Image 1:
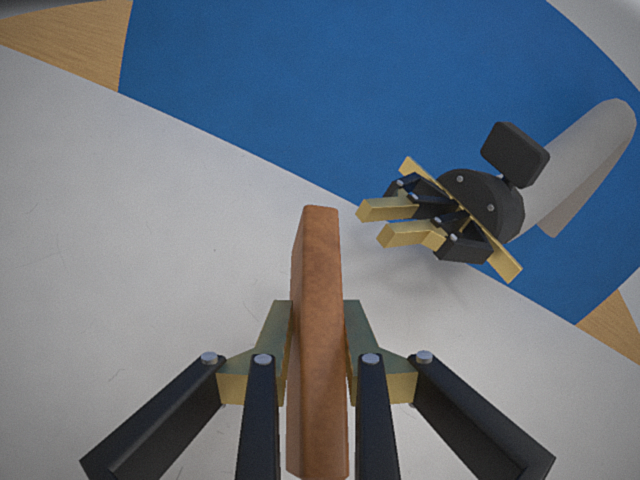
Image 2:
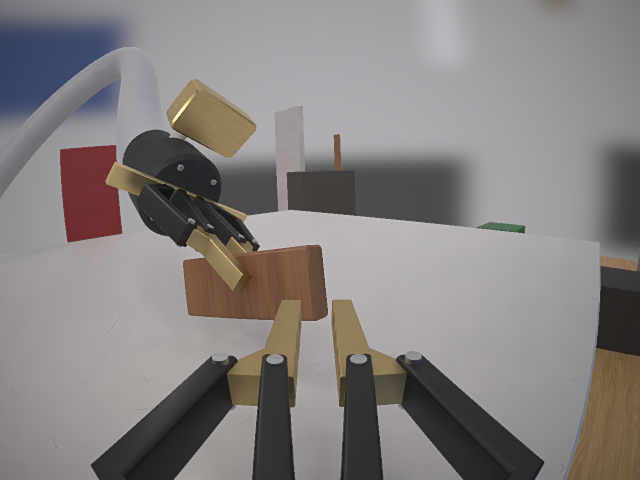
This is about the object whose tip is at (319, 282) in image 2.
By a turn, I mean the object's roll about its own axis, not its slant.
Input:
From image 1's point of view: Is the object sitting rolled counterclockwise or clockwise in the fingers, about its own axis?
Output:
clockwise

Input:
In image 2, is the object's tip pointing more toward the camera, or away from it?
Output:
toward

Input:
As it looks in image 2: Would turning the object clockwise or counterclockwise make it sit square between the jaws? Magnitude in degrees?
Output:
12 degrees clockwise

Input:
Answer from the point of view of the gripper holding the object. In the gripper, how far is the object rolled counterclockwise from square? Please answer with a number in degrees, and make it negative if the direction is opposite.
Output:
-12

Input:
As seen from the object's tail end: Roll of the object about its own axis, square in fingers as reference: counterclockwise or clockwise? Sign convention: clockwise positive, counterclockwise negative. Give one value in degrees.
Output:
12
